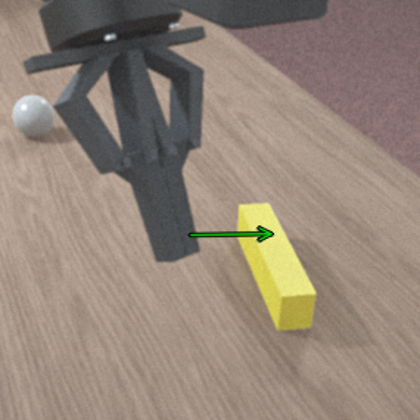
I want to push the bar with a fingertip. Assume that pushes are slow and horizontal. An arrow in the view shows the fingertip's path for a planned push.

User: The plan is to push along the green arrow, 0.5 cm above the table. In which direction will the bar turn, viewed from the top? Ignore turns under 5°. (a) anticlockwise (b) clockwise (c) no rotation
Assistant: b
